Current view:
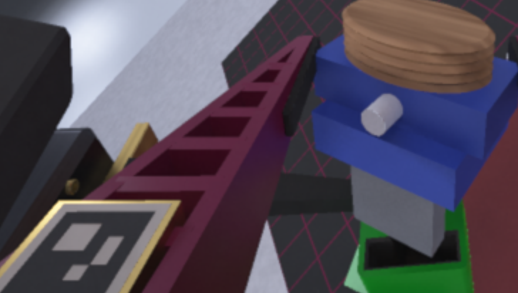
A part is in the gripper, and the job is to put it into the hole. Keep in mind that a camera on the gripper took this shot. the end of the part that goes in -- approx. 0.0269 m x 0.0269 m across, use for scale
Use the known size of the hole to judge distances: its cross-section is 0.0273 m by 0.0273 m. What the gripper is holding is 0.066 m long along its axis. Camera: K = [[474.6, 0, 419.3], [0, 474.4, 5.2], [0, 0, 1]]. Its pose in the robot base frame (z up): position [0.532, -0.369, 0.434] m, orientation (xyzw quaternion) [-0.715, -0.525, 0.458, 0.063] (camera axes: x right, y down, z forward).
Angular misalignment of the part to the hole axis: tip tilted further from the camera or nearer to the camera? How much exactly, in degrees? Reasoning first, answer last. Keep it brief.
Tip at [415, 207]
50 mm back along its center line: [415, 70]
If it were straight, that would be at [386, 100]
The difference has a component of 24.8 px further from the camera
At about 2.78 px/mm, that's 24.8 / 2.78 = 8.9 mm
Its rear end leans asin(8.9 / 50) = 10° that way, so its tip points nearer to the camera
Answer: Nearer, 10°
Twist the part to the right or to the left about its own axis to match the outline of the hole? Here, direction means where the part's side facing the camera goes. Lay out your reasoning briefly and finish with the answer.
Across its tip, its midline runs from [381, 191] to [451, 224]
Matched to the hole, that would run from [374, 207] to [455, 207]
So it's rolled about 31° to the left
Answer: Right
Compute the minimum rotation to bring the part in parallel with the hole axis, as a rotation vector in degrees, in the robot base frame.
[8, 12, -5]
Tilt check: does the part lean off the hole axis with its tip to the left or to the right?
Left
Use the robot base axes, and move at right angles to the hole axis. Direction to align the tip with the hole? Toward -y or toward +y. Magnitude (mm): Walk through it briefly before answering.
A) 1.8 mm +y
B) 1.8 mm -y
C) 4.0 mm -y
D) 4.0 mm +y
Move to the right ≈ -2.0 mm, along [-0.25, 0.84, -0.49]
Move further from the camera ≈ 0.3 mm, along [-0.96, -0.28, 0.02]
y: -2.0 × 0.84 + 0.3 × -0.28 = -1.8 mm
Answer: B
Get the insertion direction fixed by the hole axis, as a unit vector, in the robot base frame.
[0.12, -0.47, -0.87]
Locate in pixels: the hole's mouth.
[411, 218]
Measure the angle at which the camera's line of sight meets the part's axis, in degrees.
43°
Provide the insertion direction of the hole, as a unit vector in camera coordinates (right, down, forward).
[0.14, 0.79, 0.60]
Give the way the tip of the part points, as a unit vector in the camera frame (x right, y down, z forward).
[0.00, 0.91, 0.41]
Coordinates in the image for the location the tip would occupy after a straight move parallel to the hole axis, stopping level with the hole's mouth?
[417, 217]
